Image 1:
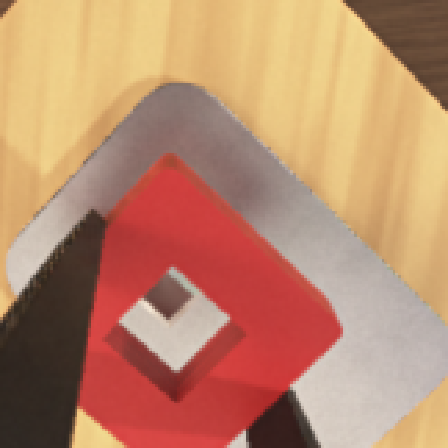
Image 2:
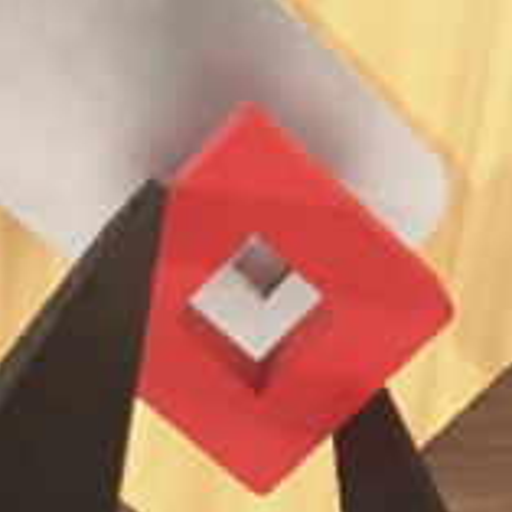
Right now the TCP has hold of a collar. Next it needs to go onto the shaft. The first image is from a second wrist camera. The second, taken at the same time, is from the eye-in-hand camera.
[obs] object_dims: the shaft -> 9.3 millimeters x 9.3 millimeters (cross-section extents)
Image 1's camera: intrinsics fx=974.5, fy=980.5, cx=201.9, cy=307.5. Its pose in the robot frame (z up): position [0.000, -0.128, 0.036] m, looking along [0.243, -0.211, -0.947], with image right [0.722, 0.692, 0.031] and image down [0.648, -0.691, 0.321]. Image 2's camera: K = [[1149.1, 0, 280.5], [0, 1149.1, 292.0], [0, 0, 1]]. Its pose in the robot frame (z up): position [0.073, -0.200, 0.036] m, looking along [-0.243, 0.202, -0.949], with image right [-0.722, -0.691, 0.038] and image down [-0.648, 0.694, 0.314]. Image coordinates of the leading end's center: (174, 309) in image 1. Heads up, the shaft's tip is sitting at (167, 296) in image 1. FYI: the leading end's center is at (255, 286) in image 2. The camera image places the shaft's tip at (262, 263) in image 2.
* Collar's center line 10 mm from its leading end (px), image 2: (256, 309)
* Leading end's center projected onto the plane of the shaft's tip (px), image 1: (174, 292)
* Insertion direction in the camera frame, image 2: [-0.04, -0.31, 0.95]
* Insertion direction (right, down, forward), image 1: [-0.03, -0.32, 0.95]
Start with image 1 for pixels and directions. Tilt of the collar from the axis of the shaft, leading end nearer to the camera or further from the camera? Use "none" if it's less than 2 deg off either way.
none
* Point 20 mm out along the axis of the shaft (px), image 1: (167, 336)
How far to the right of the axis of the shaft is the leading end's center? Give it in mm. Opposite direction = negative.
1
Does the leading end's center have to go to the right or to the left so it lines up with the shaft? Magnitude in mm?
Left, 1 mm
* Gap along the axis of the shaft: 9 mm
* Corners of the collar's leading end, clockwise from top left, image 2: (249, 96), (443, 280), (260, 458), (64, 292)
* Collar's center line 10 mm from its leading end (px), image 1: (174, 329)
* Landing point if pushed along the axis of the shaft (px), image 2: (254, 268)
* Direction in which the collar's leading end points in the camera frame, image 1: [-0.03, -0.32, 0.95]
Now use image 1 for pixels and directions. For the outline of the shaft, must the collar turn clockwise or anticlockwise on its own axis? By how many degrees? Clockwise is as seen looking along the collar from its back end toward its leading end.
0.0 deg
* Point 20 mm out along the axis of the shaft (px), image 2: (265, 307)
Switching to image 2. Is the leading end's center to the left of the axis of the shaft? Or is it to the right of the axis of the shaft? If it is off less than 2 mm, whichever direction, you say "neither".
neither
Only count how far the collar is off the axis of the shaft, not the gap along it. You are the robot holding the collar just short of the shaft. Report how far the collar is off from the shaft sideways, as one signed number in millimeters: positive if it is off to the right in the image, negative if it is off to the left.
-1 mm
